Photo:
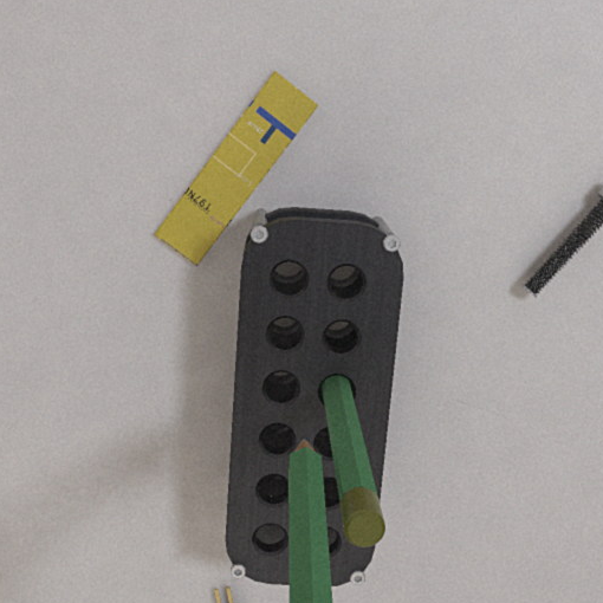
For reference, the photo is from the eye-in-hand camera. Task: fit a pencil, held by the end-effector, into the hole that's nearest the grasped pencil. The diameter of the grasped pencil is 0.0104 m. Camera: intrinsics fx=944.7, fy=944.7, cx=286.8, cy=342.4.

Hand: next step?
Swing the pencil's back end 3° to the near side, pivoting on its leading end. Shift the pencil 6.4 mm left. Then slide it straight in.
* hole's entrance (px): [281, 388]
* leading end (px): [304, 440]
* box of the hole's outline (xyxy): [264, 373, 297, 403]
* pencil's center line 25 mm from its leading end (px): [305, 478]
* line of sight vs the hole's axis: 19°
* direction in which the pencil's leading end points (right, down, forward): [0.00, -0.32, 0.95]
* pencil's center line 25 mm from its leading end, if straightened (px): [306, 474]
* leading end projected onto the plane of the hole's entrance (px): [299, 388]
